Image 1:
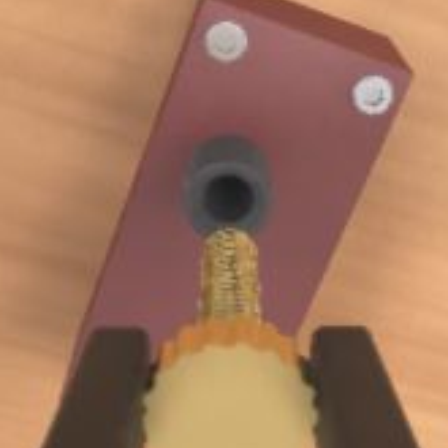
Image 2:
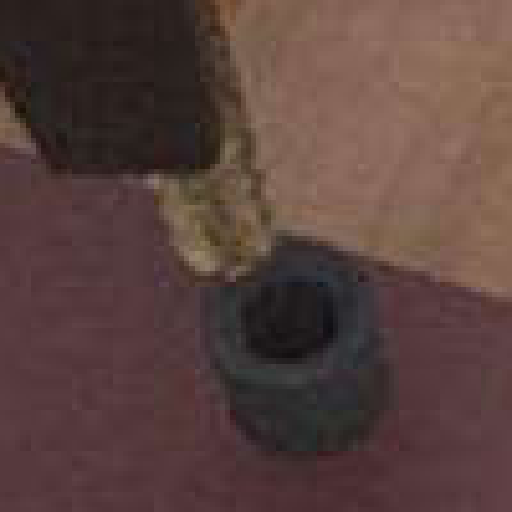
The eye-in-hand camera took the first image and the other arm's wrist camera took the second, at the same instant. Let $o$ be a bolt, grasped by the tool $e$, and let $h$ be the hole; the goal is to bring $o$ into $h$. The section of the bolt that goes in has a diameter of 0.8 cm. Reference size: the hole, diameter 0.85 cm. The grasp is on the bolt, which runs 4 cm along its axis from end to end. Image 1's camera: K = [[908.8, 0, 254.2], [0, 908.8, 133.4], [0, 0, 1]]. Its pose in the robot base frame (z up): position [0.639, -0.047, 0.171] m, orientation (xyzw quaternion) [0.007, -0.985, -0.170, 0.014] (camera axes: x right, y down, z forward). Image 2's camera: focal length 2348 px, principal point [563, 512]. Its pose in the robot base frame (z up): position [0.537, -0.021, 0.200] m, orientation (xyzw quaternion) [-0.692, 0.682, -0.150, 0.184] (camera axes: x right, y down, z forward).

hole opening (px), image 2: [287, 308]
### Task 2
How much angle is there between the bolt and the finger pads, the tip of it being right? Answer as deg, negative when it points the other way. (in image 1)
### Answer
0.0
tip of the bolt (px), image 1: [229, 251]
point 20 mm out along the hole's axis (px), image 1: [228, 262]
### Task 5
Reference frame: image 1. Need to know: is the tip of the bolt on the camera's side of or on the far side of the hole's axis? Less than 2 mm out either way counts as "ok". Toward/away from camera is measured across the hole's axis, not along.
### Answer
far side
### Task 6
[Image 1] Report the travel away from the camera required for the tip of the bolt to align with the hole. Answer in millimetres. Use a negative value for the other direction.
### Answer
-3.0
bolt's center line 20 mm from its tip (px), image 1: [229, 323]
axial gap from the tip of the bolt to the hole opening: 11.0 mm
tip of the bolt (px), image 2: [227, 235]
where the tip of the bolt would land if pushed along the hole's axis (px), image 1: [229, 220]
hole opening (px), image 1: [228, 203]
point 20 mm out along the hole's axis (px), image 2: [247, 163]
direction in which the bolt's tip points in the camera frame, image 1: [-0.03, -0.33, 0.94]
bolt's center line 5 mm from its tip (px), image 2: [216, 197]
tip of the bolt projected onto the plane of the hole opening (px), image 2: [250, 311]
